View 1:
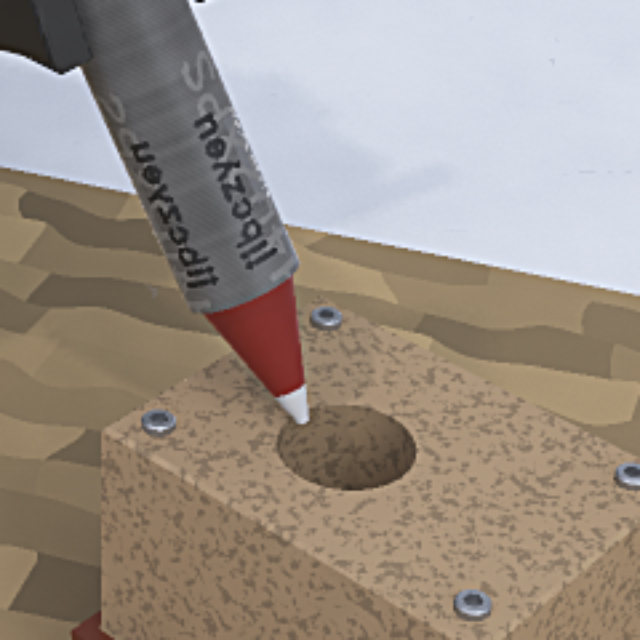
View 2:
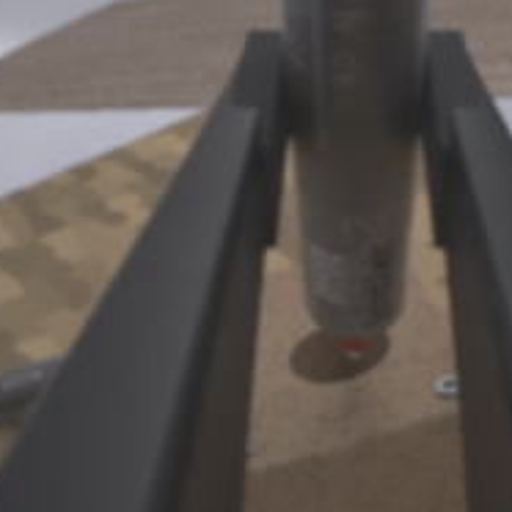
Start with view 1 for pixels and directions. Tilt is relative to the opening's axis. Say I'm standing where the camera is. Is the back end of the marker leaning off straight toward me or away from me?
Away
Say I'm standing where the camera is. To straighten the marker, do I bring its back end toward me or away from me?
Toward
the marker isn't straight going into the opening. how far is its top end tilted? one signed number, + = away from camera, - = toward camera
+14.2°
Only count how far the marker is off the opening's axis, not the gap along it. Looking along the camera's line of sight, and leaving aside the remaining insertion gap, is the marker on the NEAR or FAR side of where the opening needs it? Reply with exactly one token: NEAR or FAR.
FAR
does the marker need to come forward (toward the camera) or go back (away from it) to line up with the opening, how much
forward, 1.8 mm
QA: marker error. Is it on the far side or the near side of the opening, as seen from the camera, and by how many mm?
Far side, 1.8 mm
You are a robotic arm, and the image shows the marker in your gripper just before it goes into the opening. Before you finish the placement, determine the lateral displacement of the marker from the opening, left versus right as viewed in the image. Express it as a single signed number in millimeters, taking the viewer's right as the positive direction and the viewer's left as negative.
-6.1 mm
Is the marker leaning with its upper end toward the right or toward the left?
Its upper end is leaning toward the left.
